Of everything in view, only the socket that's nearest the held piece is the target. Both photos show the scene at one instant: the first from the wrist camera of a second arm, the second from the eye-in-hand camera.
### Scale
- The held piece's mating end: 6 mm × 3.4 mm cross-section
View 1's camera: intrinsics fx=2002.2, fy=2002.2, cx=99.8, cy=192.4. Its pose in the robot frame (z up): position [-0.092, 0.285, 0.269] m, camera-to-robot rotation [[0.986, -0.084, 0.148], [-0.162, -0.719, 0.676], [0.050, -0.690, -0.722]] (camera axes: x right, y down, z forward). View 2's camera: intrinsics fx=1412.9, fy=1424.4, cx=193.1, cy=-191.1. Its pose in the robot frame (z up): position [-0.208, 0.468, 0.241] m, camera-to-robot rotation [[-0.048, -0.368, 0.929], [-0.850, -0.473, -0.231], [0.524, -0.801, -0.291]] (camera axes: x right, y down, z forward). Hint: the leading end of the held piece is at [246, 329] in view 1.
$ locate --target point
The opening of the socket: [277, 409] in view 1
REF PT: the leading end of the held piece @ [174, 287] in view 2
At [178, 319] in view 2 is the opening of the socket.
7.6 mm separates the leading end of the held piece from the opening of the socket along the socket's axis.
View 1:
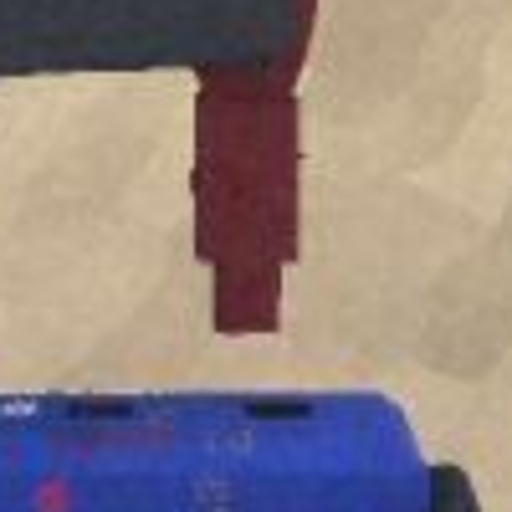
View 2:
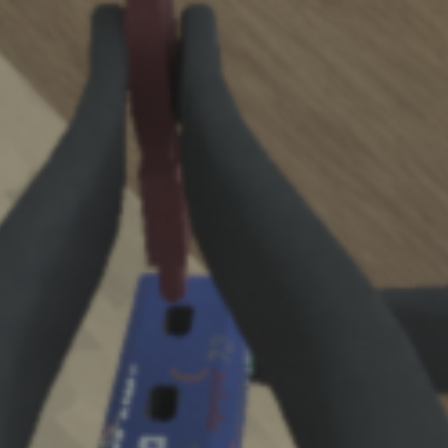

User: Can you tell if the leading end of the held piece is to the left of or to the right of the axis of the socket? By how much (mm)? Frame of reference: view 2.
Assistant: left, 0.5 mm
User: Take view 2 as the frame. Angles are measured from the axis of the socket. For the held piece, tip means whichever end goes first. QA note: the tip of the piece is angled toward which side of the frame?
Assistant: Right
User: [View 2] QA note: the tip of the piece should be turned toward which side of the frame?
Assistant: Left
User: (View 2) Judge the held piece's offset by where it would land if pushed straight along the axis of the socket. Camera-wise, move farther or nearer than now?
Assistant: Farther
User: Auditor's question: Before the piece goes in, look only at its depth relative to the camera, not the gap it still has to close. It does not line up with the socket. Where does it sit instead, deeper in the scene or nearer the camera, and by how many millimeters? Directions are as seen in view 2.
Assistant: Nearer the camera, 2.9 mm
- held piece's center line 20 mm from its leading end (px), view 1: [246, 108]
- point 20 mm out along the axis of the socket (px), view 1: [282, 195]
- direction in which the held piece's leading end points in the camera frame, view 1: [0.01, 0.98, 0.19]
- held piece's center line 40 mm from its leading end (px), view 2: [149, 23]
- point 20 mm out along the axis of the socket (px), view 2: [174, 196]
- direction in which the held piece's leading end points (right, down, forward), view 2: [0.07, 0.94, 0.33]
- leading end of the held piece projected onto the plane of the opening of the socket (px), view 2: [175, 334]
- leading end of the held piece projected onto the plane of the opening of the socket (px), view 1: [244, 409]
